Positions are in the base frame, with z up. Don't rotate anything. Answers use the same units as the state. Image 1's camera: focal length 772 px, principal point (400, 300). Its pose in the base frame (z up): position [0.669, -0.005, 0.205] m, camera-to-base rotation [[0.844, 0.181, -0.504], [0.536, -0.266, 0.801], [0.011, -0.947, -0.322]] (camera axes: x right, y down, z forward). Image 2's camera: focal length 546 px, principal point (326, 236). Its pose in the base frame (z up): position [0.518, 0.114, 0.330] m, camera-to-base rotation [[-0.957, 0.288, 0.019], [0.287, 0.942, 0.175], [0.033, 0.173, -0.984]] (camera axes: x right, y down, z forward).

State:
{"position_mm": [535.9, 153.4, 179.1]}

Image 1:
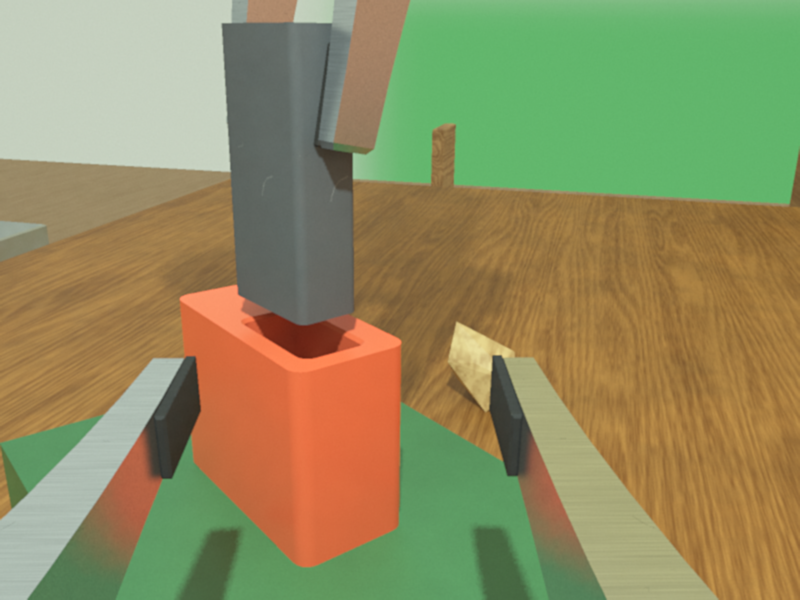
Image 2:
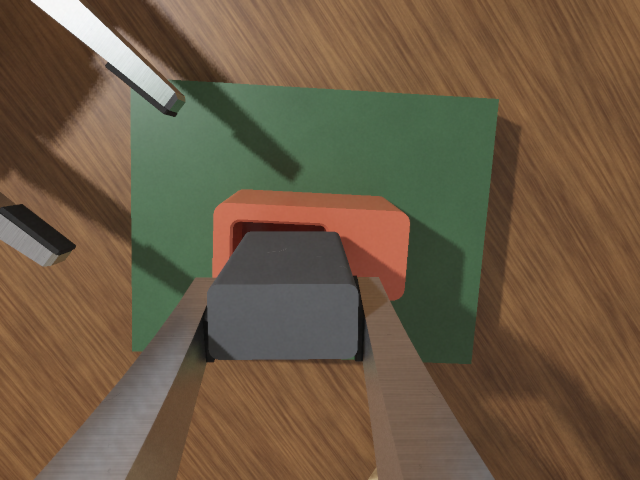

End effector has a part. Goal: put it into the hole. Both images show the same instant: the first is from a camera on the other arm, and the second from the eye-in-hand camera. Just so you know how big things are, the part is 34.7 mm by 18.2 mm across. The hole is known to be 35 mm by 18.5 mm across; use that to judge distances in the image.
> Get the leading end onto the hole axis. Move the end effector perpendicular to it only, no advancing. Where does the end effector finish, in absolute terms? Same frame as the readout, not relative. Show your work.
Now at [535.9, 153.4, 179.1]
Move by [4.5, -3.0, 0.0]
x: 535.9 + 4.5 = 540.4
y: 153.4 - 3.0 = 150.4
z: 179.1 + 0.0 = 179.1
Answer: [540.4, 150.4, 179.1]
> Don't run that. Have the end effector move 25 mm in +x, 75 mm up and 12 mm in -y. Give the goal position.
[560.9, 141.4, 254.1]
